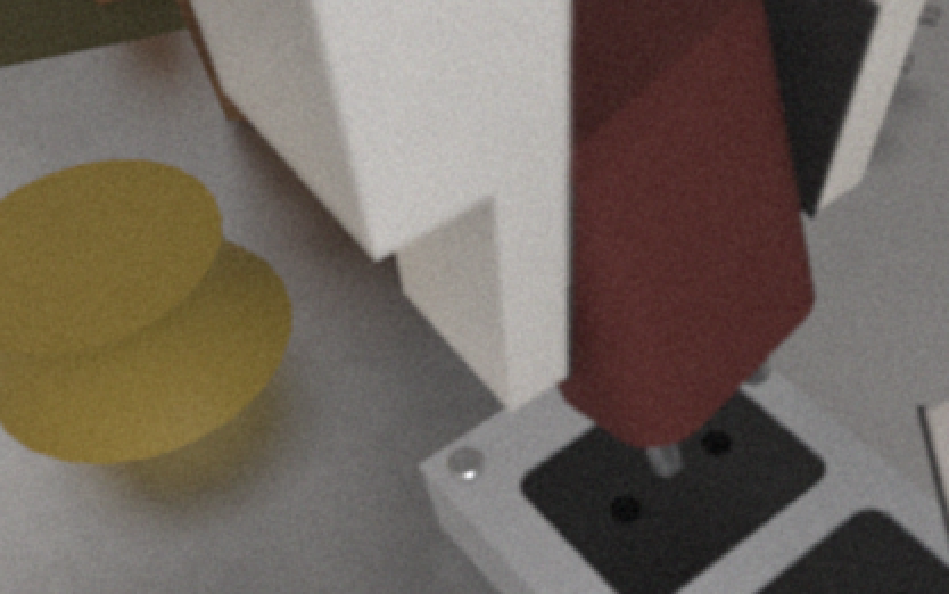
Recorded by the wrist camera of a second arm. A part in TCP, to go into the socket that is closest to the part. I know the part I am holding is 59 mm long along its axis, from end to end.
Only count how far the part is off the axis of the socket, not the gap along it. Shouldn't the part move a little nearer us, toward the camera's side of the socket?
No
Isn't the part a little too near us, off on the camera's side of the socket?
Yes
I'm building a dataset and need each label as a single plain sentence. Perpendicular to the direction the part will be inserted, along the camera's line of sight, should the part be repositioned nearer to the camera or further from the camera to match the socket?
It should be repositioned further from the camera.
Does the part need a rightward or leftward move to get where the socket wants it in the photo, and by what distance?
Leftward, 6 mm
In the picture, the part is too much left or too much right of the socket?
Too much right
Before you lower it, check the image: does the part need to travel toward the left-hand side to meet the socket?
Yes
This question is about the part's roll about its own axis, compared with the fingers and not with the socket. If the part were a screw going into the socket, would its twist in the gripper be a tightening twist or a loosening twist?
It would be a loosening twist of 5 degrees.
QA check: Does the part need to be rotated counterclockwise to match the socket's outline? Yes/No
No
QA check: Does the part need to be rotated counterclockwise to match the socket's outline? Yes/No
No
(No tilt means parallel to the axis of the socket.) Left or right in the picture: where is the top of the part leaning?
Left
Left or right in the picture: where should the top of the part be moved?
Right
